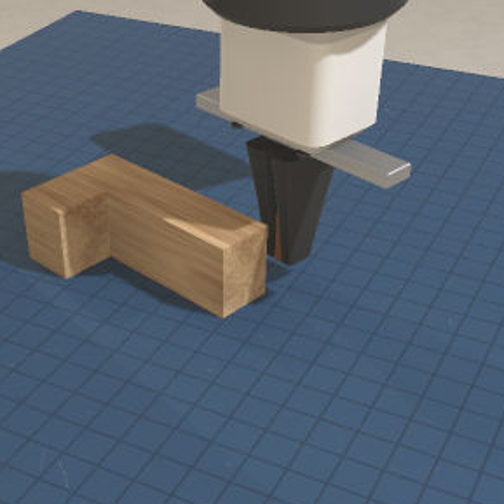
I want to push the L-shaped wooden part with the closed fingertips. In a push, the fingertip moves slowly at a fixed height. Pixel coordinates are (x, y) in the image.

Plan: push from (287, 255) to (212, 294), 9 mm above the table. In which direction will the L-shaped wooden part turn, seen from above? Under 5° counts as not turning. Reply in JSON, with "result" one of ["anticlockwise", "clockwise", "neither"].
{"result": "clockwise"}
